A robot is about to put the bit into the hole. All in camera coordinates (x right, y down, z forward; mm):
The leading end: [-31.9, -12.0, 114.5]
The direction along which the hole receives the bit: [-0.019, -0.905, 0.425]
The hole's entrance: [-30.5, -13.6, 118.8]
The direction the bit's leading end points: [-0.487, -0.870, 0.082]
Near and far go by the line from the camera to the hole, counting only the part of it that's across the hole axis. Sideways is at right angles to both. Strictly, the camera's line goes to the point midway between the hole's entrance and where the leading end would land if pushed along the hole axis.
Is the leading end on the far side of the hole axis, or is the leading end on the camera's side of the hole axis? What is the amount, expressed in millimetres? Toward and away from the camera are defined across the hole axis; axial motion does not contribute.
Camera's side, 3 mm
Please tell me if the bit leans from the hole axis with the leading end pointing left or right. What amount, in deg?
Left, 32 deg
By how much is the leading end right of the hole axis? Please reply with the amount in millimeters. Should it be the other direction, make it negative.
-2
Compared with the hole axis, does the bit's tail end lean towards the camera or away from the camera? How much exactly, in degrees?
Away, 10 deg
